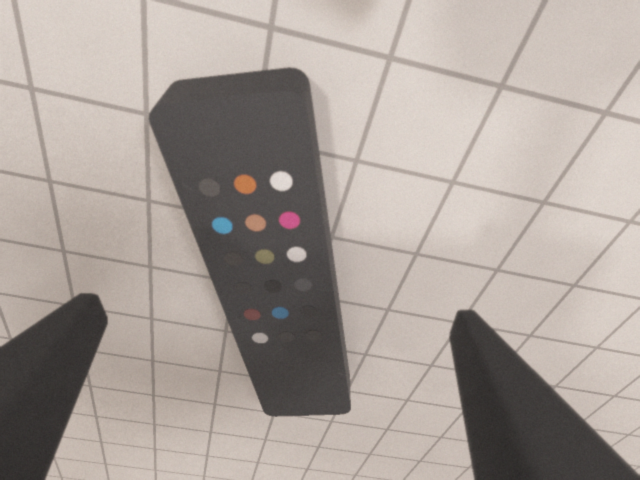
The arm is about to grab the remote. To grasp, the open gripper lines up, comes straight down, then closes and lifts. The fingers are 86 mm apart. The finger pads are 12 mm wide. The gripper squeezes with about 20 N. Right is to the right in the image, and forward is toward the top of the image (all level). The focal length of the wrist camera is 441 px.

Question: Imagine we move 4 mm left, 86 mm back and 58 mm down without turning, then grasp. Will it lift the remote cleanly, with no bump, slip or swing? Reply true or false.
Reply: true

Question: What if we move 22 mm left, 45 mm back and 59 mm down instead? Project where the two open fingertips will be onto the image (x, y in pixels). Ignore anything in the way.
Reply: (142, 269) and (349, 278)
